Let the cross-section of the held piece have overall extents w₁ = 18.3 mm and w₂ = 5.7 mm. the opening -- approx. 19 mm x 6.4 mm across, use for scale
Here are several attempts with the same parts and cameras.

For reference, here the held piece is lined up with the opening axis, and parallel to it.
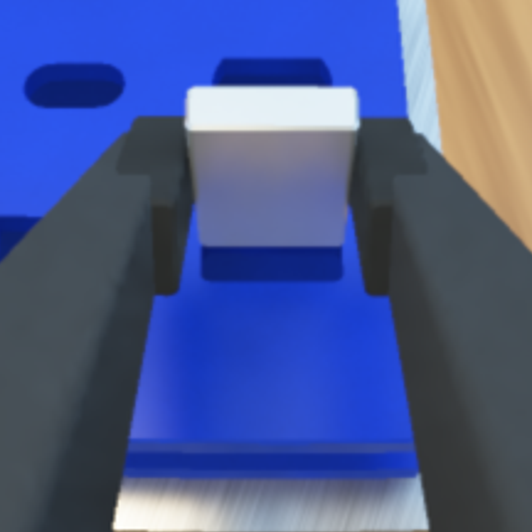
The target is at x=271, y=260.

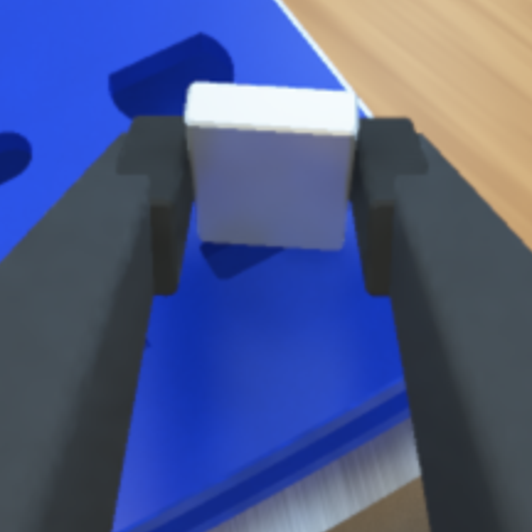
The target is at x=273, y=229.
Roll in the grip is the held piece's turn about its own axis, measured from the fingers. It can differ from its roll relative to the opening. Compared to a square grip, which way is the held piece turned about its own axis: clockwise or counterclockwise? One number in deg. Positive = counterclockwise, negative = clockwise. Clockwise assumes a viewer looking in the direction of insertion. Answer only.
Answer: -4.3
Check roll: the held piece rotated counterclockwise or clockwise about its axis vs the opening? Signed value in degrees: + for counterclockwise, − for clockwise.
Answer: -34.2
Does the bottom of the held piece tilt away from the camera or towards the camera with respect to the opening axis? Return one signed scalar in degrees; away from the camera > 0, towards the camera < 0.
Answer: 1.2
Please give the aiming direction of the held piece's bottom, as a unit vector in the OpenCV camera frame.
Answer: [-0.01, 0.55, 0.84]

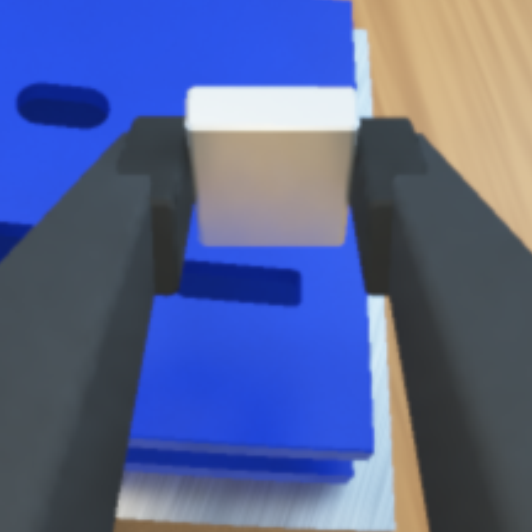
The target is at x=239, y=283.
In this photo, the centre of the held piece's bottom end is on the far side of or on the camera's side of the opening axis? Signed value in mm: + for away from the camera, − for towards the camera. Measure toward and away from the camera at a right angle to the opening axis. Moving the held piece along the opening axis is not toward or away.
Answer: -5.3
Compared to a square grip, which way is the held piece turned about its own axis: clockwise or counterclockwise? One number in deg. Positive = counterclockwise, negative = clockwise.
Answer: 0.0
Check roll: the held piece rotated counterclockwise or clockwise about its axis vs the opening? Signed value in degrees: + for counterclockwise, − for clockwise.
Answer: 0.0
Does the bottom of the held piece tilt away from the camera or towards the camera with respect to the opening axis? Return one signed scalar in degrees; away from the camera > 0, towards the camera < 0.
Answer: 3.7
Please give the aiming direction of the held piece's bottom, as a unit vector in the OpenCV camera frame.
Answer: [-0.01, 0.55, 0.84]

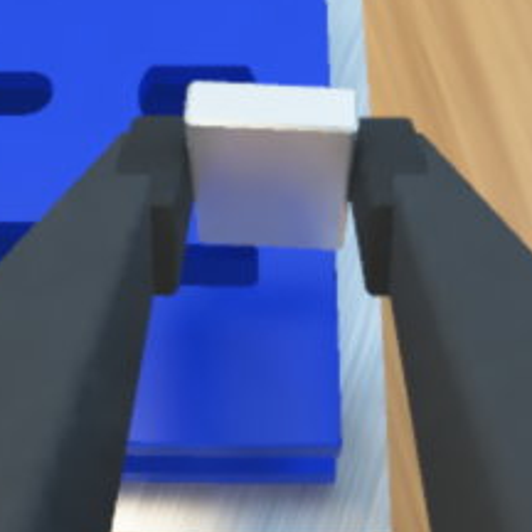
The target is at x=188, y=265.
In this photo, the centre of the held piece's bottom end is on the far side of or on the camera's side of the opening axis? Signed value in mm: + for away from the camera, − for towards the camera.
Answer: -1.1
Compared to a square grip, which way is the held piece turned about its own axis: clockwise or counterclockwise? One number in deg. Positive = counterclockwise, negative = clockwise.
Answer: -3.4
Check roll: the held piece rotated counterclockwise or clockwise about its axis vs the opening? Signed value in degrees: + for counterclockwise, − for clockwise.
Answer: -3.4
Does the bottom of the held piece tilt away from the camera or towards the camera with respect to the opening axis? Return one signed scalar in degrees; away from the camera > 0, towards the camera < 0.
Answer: 0.0
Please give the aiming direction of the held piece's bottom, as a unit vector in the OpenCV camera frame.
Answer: [-0.01, 0.56, 0.83]

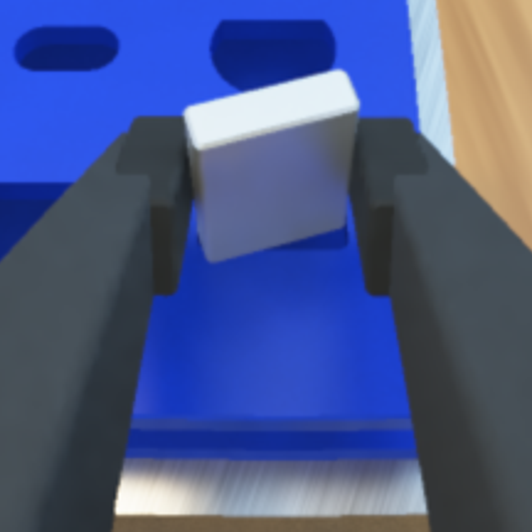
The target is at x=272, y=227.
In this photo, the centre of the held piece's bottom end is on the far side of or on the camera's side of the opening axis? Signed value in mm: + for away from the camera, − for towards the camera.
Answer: -0.2
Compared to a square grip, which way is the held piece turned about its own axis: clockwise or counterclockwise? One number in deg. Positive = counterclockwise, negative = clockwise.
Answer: 17.5
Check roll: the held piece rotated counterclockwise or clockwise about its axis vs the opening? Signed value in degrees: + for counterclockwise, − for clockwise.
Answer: 17.5
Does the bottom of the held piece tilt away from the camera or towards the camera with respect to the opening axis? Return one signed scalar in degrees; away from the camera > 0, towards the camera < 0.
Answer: 0.0
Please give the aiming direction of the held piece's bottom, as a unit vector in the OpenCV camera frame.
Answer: [-0.01, 0.55, 0.84]

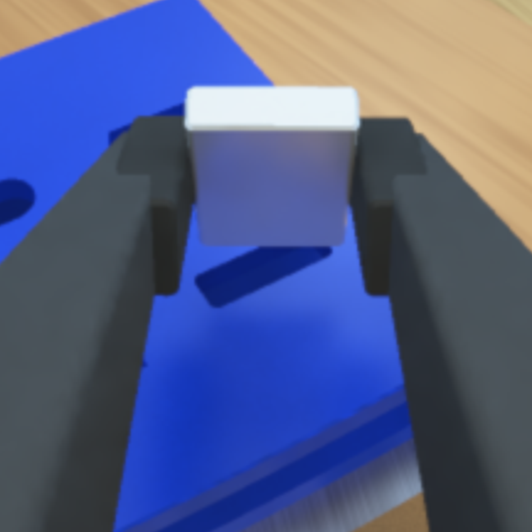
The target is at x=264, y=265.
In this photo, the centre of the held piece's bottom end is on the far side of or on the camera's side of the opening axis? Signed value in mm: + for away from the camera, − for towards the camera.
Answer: -2.0
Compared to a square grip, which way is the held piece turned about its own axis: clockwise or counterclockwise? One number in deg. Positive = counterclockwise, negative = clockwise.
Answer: 0.0
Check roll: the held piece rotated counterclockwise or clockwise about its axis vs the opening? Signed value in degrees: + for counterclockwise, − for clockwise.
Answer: -30.7
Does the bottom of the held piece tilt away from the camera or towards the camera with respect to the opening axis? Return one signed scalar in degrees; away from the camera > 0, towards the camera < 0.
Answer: 11.0
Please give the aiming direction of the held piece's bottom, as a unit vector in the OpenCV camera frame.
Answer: [-0.01, 0.55, 0.84]

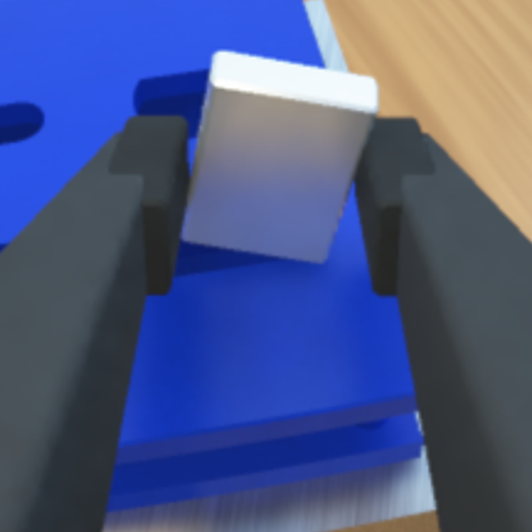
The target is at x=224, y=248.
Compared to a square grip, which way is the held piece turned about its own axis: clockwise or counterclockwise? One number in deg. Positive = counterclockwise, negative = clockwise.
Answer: -2.7
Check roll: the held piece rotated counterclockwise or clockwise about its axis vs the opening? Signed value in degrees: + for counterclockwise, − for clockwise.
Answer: -13.3
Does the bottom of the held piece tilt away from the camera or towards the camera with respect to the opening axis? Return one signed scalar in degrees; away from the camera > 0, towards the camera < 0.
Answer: -1.0
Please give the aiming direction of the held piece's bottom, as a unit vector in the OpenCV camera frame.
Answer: [-0.19, 0.70, 0.68]

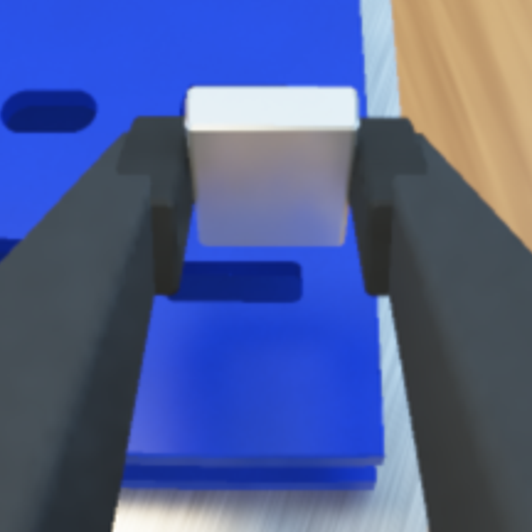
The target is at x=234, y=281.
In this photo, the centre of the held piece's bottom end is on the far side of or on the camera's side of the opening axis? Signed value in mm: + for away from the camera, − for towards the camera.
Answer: -0.5
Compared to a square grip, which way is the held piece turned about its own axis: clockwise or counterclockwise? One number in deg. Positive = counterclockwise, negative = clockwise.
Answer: 0.0
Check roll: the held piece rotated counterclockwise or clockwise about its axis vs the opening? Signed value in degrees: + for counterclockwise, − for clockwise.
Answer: 0.0
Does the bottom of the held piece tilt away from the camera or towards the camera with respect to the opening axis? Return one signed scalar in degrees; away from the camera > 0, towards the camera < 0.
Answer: 0.0
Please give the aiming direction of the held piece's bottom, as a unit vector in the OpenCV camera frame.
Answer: [-0.01, 0.55, 0.84]
